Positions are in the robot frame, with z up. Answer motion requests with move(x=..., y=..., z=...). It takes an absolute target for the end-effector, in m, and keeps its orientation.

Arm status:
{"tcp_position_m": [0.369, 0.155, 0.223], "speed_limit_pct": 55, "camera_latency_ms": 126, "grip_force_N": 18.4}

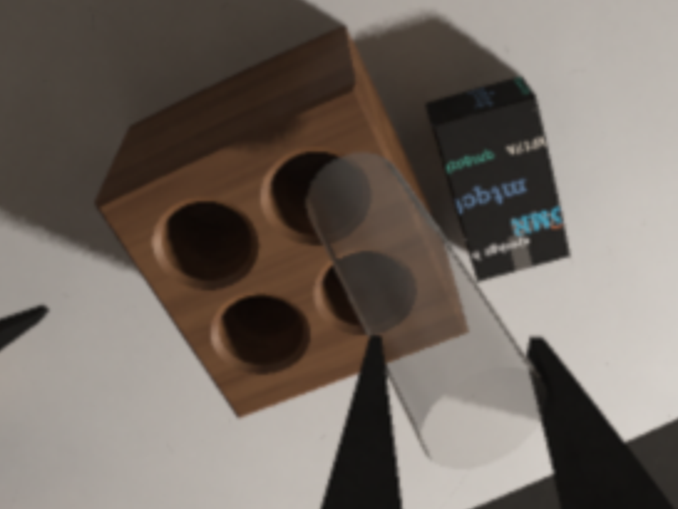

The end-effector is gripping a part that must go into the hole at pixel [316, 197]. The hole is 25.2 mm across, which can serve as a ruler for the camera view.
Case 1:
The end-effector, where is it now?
[0.369, 0.155, 0.223]
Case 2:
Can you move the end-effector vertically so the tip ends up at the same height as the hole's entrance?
move(x=0.369, y=0.155, z=0.206)
